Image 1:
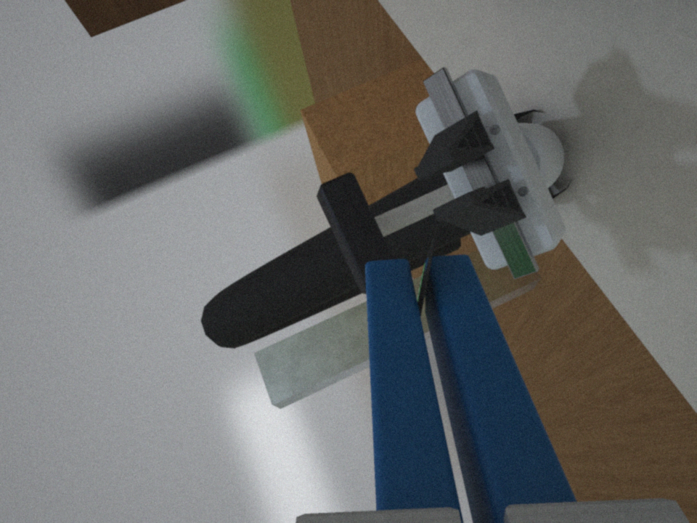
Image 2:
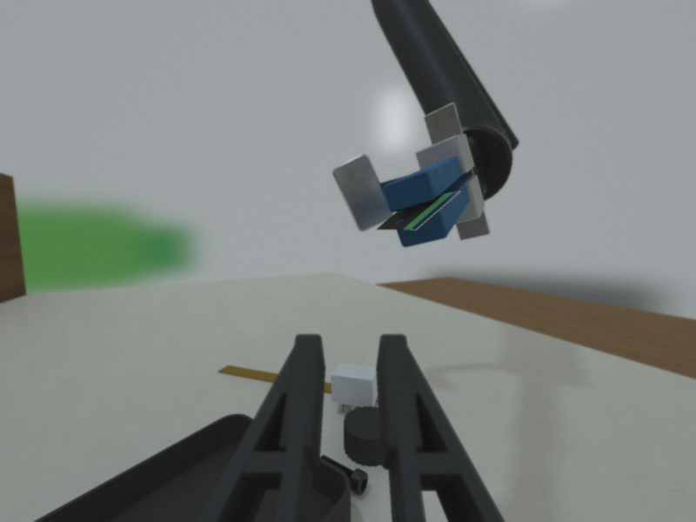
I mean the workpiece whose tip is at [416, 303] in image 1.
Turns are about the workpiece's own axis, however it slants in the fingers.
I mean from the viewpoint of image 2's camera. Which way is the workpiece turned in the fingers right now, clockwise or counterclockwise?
counterclockwise

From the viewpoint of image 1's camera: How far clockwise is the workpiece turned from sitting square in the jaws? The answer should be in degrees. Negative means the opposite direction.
16

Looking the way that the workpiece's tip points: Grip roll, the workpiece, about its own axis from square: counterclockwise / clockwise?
clockwise

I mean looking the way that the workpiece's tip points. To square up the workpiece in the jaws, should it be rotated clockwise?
no
